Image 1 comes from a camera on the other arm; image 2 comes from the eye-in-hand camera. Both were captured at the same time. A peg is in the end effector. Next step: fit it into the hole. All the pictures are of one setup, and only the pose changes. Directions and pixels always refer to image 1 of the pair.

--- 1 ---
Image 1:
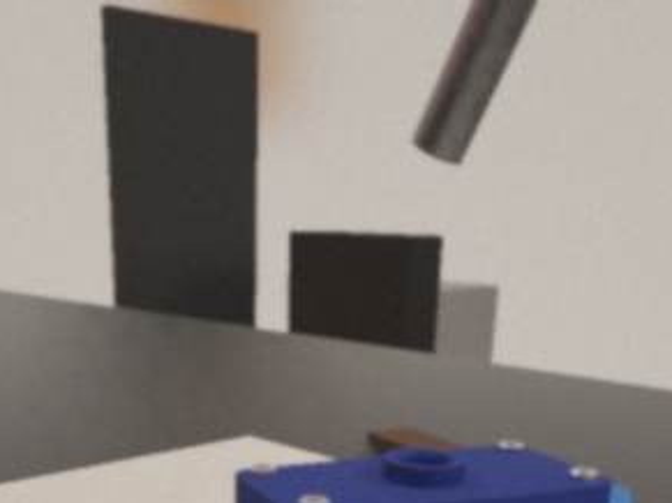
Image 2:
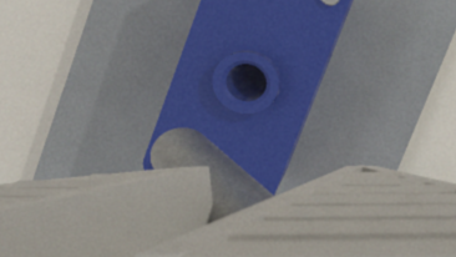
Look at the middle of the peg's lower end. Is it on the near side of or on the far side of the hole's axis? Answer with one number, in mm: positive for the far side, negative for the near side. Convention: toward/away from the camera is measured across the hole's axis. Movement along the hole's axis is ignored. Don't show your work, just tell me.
-2.9

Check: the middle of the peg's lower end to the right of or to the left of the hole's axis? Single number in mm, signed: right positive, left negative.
-2.0
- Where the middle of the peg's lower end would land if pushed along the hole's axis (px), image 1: x=414, y=460
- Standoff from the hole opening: 56.8 mm

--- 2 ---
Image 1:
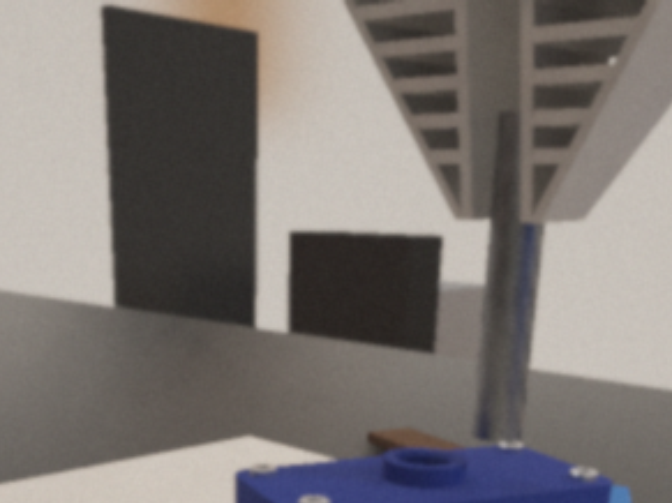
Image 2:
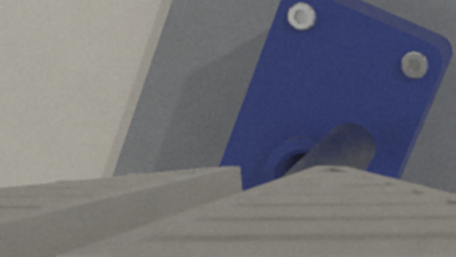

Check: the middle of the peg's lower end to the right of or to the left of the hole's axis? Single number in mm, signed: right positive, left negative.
13.8
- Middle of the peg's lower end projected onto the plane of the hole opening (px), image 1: x=494, y=461
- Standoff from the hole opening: 5.3 mm
